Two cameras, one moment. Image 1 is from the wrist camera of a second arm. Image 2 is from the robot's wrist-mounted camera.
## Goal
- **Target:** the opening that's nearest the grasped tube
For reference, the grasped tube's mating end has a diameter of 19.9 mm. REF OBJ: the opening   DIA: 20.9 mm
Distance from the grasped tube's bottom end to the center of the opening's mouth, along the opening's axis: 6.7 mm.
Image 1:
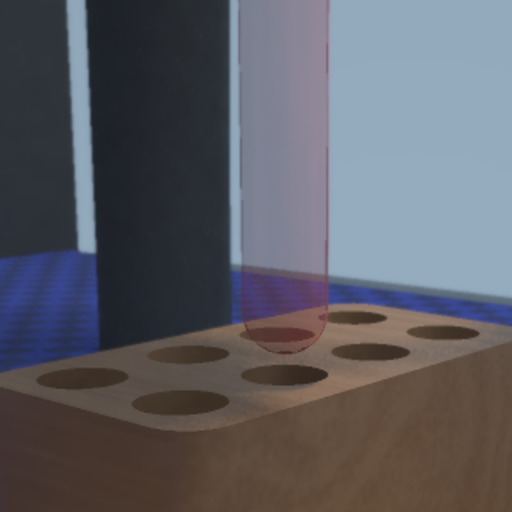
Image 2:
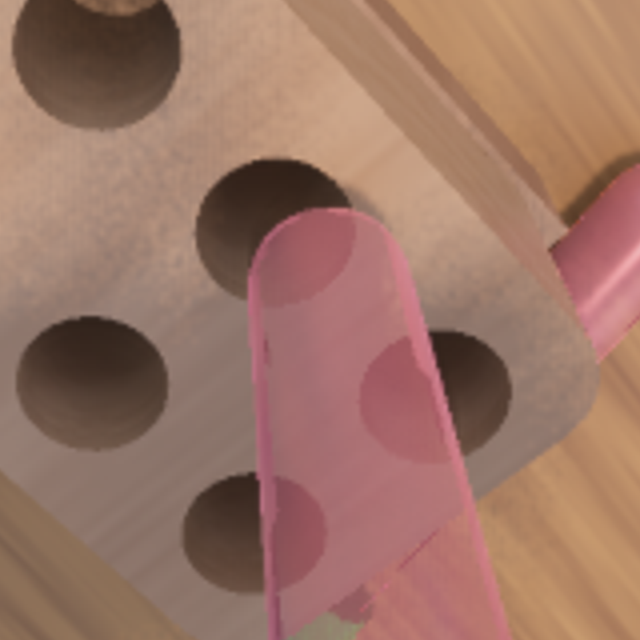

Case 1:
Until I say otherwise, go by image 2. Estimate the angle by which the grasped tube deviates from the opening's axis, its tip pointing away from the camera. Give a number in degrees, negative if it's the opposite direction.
0
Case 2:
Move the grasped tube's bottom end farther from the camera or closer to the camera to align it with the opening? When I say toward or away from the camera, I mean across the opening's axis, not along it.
Closer
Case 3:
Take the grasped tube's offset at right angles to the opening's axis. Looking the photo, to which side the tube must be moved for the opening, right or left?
Left
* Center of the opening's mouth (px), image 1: (284, 374)
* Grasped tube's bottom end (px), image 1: (285, 352)
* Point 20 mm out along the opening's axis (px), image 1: (284, 292)
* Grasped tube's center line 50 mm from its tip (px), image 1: (284, 135)
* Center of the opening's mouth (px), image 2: (275, 233)
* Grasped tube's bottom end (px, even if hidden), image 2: (324, 256)
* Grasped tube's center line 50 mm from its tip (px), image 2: (358, 460)
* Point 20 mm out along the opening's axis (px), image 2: (282, 299)
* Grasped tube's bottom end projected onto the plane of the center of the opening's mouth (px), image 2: (320, 235)
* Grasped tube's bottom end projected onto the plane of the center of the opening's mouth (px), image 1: (285, 380)
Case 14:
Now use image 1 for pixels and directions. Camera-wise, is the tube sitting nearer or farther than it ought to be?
nearer
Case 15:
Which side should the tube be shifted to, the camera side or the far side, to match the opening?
The far side, 6 mm.
